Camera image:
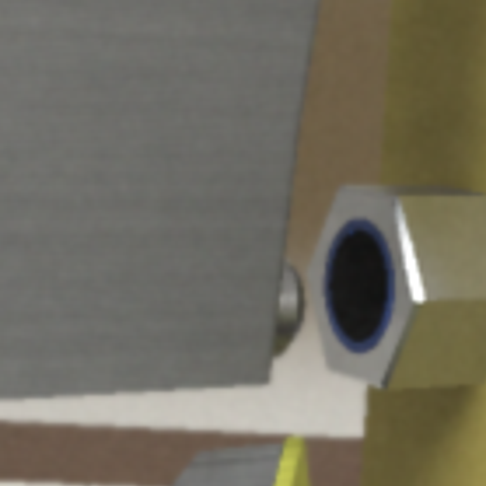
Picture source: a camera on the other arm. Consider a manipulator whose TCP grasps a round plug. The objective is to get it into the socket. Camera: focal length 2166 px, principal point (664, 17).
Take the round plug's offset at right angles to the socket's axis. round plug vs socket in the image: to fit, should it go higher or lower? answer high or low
high
